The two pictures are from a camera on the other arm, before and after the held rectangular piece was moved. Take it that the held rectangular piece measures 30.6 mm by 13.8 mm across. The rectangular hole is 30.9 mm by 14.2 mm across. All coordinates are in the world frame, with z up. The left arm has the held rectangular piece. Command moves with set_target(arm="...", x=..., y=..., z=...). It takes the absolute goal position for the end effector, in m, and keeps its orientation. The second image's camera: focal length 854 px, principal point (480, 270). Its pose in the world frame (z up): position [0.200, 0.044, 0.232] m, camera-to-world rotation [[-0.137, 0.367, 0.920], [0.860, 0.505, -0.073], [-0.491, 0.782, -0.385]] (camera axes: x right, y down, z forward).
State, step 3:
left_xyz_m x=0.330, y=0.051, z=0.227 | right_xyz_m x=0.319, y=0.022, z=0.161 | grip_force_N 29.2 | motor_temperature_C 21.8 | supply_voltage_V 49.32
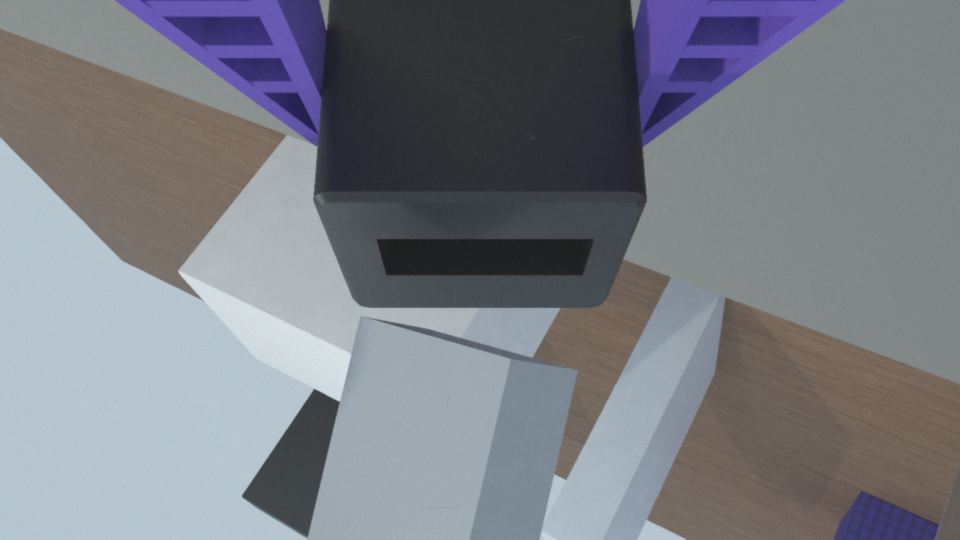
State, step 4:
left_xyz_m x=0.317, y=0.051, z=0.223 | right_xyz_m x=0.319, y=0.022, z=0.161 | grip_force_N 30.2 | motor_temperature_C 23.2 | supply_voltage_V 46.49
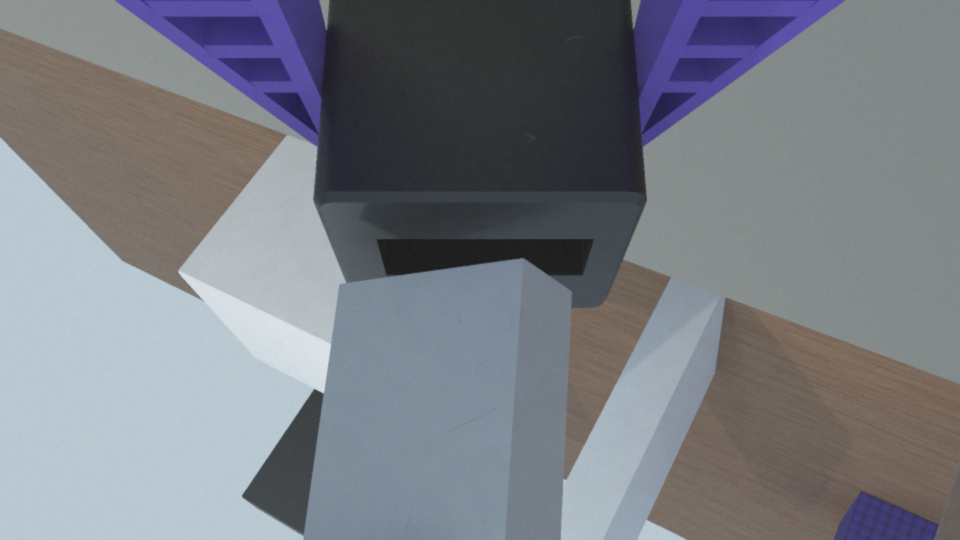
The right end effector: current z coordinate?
0.161
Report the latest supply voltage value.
46.49 V
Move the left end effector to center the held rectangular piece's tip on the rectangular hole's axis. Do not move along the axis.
set_target(arm="left", x=0.321, y=0.055, z=0.220)
